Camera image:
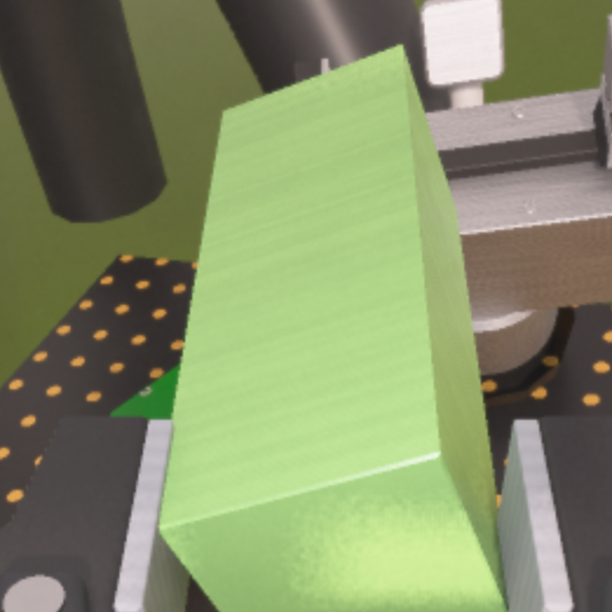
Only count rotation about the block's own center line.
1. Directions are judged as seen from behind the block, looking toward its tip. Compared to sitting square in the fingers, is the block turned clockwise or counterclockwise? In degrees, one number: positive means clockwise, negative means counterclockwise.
-21
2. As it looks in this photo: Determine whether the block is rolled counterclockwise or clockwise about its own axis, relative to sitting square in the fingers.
Counterclockwise
